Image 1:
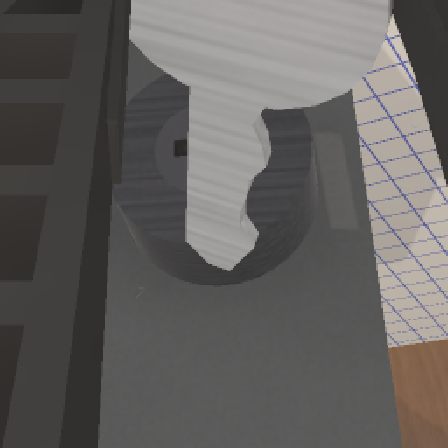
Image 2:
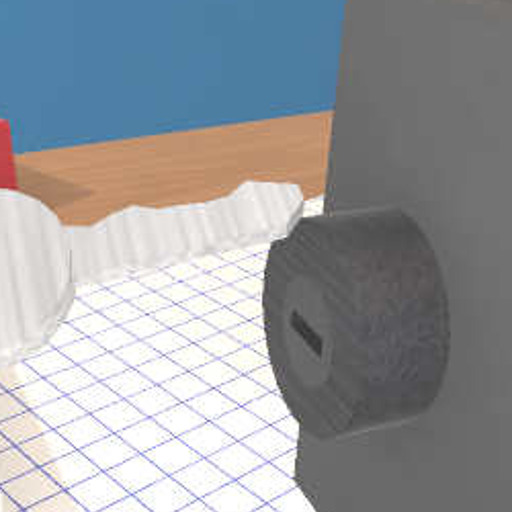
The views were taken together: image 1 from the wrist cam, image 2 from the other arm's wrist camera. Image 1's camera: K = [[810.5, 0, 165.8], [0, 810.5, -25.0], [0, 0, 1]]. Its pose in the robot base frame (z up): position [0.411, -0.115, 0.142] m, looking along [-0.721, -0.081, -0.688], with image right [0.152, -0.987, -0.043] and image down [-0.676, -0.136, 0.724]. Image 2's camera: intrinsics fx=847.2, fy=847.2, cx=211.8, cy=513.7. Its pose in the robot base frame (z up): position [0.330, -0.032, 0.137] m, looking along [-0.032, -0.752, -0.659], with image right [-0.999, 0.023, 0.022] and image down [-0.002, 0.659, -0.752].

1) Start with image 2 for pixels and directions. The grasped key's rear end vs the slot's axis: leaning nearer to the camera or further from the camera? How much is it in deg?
further, 14 degrees
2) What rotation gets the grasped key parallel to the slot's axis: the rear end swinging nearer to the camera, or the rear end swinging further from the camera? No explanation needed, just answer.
nearer
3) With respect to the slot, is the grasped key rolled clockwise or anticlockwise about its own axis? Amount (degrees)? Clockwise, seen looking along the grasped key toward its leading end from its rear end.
clockwise, 19 degrees
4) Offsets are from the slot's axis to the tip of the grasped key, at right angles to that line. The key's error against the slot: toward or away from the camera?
Toward
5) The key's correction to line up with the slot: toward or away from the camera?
Away
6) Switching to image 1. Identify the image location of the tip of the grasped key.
(222, 259)
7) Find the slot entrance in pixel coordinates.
(206, 146)
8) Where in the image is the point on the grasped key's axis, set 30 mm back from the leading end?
(234, 81)
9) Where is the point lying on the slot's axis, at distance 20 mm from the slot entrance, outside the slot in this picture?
(181, 59)
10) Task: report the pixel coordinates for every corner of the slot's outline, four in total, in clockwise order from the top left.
(174, 140), (239, 135), (240, 152), (173, 156)
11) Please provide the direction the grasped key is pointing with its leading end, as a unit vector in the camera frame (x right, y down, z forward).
[0.00, 0.81, 0.58]
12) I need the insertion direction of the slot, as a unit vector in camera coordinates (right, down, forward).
[0.19, 0.68, 0.71]
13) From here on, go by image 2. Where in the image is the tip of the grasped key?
(300, 198)
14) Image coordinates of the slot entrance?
(306, 332)
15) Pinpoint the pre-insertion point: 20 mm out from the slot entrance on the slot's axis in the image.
(165, 357)
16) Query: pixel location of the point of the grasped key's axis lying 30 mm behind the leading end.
(61, 257)
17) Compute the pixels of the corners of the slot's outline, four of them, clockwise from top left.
(292, 307), (323, 340), (321, 358), (291, 325)
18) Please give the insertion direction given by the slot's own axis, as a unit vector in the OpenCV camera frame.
[0.93, -0.22, 0.28]
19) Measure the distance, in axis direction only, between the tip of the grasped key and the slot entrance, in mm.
1.5 mm
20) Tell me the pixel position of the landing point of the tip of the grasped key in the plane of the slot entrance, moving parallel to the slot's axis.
(311, 197)
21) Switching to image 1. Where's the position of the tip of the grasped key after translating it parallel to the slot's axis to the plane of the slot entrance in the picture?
(224, 264)
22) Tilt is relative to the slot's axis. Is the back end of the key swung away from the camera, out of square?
Yes
